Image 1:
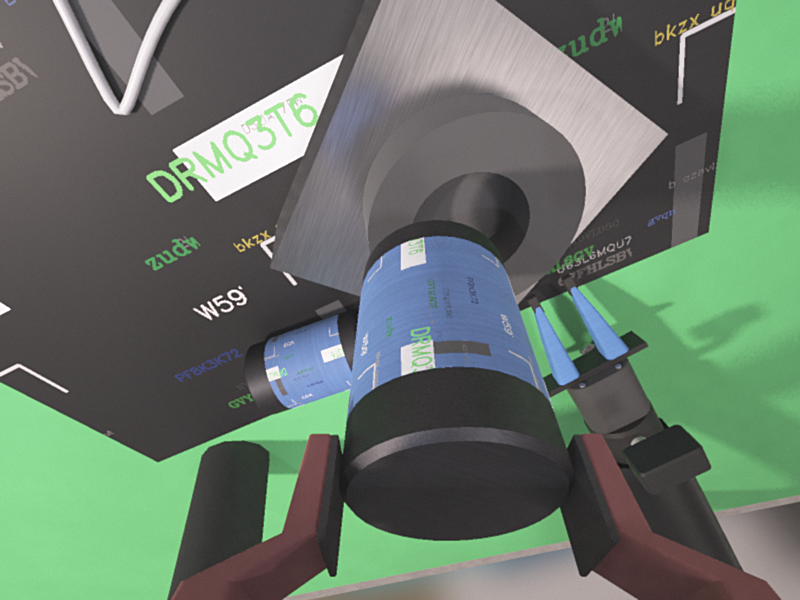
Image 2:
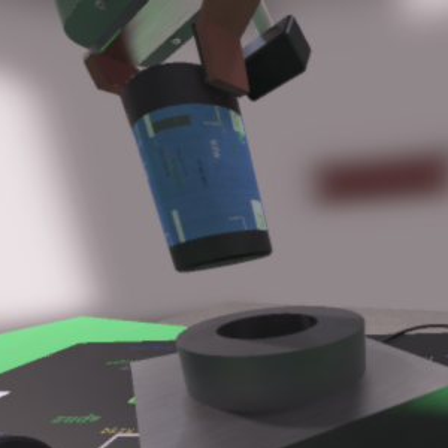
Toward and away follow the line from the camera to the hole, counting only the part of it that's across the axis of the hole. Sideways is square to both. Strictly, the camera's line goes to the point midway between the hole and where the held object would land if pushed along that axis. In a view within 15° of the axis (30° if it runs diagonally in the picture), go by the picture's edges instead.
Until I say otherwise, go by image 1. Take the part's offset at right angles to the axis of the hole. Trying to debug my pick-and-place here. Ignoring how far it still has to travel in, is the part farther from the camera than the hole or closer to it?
Closer

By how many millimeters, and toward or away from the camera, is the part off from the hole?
12.0 mm toward the camera.

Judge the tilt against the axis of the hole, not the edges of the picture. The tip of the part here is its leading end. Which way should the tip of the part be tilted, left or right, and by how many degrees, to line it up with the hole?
Left, 8.0 degrees

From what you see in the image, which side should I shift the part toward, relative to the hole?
The right

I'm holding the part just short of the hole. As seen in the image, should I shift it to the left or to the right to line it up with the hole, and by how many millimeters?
To the right, 25.4 mm

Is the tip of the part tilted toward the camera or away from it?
away

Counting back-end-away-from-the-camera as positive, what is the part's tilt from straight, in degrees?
-4.0 degrees
